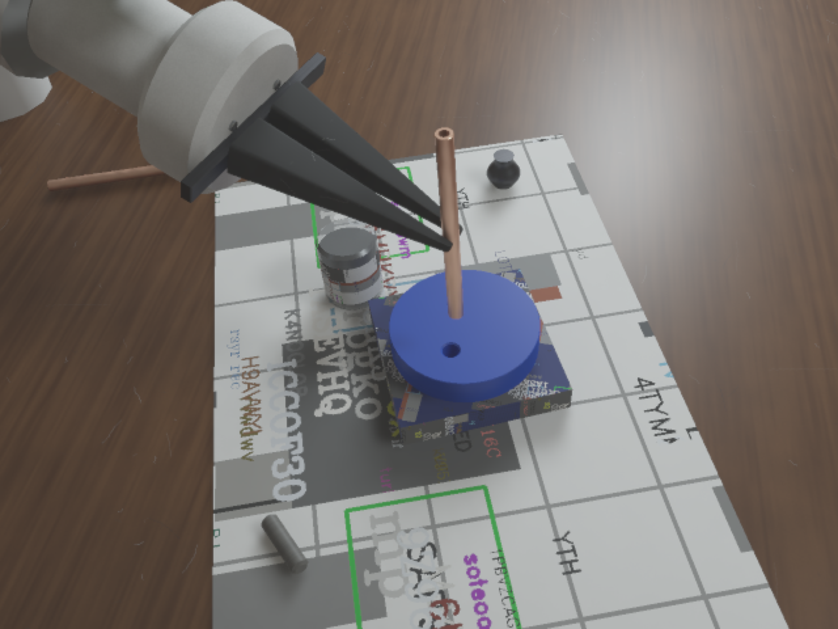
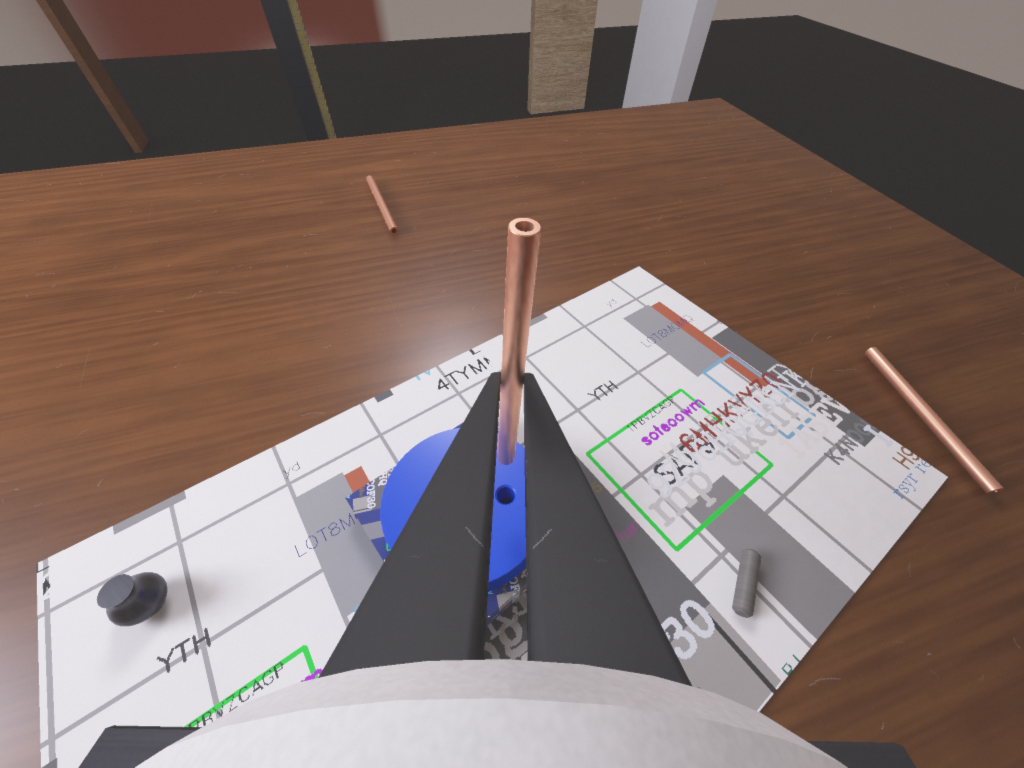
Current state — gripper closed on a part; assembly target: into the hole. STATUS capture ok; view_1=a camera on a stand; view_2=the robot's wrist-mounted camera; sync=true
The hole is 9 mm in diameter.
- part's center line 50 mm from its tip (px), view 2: (511, 386)
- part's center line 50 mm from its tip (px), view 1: (451, 242)
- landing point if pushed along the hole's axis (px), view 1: (457, 352)
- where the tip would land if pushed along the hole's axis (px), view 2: (505, 487)
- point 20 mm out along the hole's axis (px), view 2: (505, 476)
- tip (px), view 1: (456, 313)
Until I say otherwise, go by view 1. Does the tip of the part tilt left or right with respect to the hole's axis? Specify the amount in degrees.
right, 1°
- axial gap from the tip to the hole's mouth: 31 mm
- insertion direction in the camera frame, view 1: [0.06, 0.66, 0.75]
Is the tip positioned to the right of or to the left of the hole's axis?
right
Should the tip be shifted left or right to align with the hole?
left
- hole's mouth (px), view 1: (450, 350)
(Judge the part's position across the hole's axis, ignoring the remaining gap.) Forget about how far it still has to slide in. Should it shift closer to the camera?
No
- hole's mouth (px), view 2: (505, 494)
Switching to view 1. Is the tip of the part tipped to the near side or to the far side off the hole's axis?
far side
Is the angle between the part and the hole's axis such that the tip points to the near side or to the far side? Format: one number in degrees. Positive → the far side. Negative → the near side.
+2
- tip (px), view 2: (505, 457)
